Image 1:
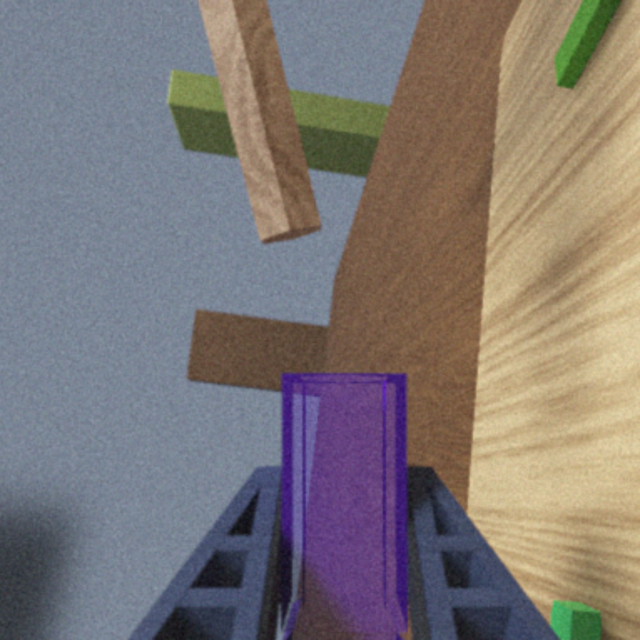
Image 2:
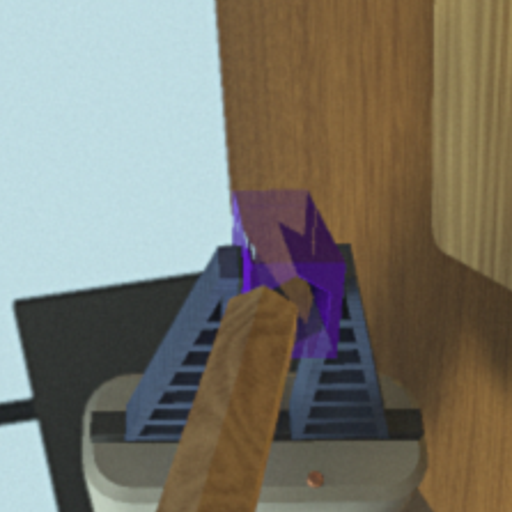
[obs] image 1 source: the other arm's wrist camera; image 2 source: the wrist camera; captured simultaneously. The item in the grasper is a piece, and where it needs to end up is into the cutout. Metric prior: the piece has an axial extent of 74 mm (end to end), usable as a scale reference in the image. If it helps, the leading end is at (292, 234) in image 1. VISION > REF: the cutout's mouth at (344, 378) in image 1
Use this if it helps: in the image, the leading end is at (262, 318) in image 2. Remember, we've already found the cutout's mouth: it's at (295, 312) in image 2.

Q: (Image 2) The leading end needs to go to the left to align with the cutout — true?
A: no

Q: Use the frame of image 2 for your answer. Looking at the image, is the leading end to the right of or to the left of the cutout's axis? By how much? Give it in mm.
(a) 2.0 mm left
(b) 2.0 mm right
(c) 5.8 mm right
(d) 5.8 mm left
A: d

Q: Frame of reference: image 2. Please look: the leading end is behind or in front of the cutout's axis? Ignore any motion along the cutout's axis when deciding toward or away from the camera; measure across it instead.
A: in front

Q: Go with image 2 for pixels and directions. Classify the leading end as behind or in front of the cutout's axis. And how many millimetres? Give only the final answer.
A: in front, 12.6 mm

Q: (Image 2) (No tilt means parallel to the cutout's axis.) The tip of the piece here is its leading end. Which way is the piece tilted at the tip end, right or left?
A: Right

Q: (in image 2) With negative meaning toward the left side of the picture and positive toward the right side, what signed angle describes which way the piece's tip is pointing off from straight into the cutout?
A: +16.4°

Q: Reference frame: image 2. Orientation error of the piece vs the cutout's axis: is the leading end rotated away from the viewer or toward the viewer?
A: toward

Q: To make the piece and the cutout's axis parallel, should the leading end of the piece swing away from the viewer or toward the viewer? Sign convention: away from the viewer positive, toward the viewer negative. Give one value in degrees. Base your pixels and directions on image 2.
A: 6.1

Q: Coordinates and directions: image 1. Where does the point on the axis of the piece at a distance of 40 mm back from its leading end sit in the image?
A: (233, 2)

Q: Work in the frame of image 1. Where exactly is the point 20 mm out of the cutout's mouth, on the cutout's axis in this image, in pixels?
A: (344, 256)

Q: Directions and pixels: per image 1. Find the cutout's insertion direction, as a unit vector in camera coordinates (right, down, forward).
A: [0.00, 1.00, -0.04]

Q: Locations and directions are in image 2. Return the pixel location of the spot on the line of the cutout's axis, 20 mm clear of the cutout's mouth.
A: (309, 356)

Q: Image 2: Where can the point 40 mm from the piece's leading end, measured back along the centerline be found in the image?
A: (213, 489)

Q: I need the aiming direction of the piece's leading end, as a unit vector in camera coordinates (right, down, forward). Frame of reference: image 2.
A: [0.25, -0.65, 0.72]

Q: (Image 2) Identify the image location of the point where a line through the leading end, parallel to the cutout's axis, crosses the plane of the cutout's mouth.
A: (249, 262)

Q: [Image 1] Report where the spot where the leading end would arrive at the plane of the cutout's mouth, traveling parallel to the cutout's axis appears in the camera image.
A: (291, 383)
